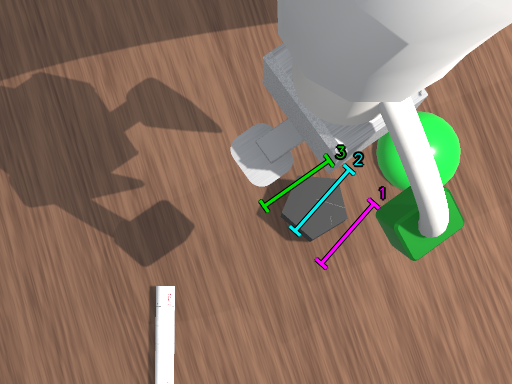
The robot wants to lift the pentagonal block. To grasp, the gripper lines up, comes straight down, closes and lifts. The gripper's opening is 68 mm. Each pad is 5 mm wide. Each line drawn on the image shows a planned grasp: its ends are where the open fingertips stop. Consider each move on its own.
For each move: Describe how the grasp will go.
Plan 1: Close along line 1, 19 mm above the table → The fingers miss it, and close on air.
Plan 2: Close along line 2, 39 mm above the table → The fingers miss it, and close on air.
